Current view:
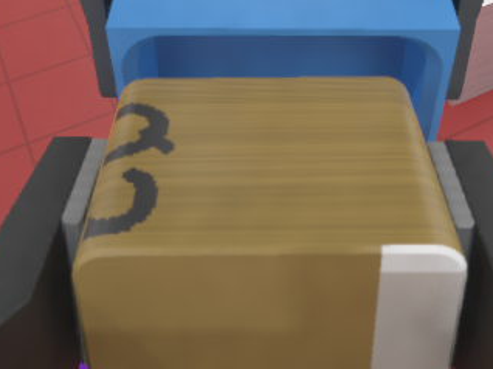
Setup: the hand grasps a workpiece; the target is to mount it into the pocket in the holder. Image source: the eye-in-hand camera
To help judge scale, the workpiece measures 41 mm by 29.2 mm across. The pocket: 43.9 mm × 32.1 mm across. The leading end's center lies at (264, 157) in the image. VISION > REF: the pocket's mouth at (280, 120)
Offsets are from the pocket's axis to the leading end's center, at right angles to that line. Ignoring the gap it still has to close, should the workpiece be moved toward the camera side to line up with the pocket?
No

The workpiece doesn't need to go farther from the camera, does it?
Yes, it does.

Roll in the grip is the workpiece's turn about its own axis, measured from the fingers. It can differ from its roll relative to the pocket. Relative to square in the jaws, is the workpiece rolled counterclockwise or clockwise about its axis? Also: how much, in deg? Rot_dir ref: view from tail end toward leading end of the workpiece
0.1° counterclockwise

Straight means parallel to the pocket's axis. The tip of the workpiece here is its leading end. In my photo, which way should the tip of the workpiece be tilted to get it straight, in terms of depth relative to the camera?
Toward the camera

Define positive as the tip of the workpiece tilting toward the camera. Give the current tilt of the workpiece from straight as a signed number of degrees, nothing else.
-11.6

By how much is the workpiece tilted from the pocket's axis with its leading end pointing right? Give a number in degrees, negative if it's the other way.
-1.5

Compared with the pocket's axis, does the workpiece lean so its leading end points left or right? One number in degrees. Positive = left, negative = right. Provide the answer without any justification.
1.5

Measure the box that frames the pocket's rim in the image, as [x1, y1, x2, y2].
[131, 44, 434, 184]

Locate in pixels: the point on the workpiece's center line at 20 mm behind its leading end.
(267, 262)

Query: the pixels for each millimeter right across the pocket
6.3

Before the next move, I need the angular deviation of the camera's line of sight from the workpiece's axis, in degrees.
39.5

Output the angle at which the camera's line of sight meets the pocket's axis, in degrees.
48.3

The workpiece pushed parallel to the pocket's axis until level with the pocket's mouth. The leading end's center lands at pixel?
(264, 117)

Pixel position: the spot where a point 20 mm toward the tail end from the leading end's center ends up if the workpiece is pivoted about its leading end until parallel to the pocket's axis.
(263, 282)
